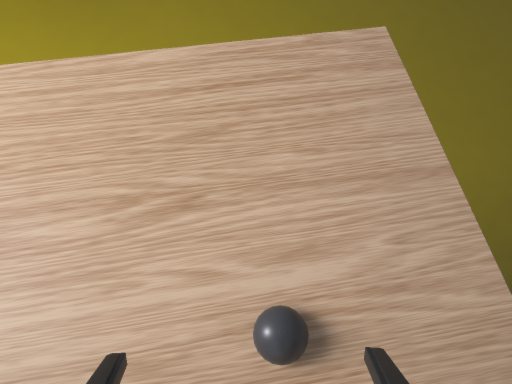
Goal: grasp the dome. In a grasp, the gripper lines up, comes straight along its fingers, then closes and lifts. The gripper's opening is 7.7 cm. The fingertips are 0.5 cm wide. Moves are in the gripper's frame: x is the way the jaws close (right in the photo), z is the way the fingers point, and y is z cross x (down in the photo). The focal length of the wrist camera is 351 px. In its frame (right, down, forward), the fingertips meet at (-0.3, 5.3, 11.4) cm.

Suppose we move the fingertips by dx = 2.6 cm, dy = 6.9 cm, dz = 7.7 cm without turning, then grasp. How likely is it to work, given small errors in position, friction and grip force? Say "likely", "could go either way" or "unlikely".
unlikely

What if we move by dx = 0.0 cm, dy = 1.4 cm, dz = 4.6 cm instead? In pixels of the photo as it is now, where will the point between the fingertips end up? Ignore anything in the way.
(246, 303)

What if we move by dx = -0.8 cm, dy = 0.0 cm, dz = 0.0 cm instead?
(220, 355)

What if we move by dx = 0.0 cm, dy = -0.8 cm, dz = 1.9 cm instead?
(246, 298)

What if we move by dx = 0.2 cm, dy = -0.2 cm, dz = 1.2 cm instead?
(250, 324)

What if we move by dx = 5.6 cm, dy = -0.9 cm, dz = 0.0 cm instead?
(419, 329)

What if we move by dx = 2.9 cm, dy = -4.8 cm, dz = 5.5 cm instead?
(311, 166)

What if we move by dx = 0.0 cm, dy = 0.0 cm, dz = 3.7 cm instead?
(246, 288)
